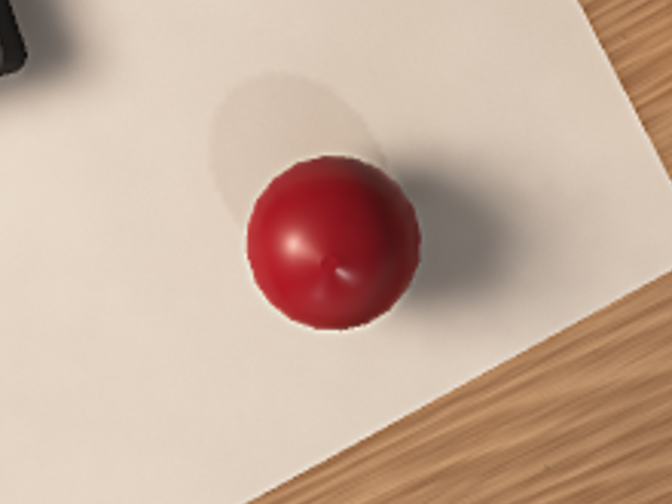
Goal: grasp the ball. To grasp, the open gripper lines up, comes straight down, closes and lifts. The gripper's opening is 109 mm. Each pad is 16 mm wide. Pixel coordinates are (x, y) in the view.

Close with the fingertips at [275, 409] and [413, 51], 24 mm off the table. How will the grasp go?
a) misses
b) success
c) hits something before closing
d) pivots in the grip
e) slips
b
